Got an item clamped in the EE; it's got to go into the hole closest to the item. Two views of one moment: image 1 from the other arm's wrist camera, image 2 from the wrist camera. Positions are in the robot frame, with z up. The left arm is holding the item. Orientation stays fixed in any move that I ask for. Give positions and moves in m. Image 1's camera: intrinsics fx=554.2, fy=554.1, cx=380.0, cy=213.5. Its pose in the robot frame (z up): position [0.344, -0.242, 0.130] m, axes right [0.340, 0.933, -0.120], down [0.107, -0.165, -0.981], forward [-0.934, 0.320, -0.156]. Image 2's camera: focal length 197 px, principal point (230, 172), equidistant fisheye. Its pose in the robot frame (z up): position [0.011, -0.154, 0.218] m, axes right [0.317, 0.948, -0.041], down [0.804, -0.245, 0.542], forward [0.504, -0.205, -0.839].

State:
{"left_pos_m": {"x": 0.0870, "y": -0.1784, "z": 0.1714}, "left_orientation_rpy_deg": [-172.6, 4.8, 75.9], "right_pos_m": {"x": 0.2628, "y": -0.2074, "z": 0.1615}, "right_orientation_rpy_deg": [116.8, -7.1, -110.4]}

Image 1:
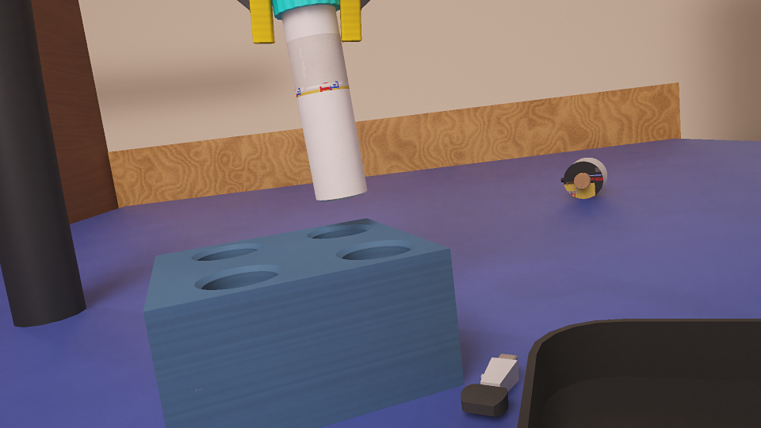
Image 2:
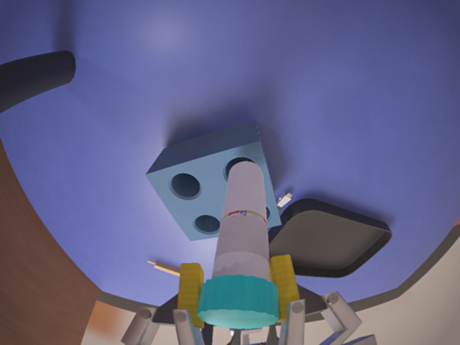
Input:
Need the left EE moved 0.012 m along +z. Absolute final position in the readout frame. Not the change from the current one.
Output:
{"x": 0.0870, "y": -0.1784, "z": 0.1834}

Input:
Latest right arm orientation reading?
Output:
[116.8, -7.1, -110.4]
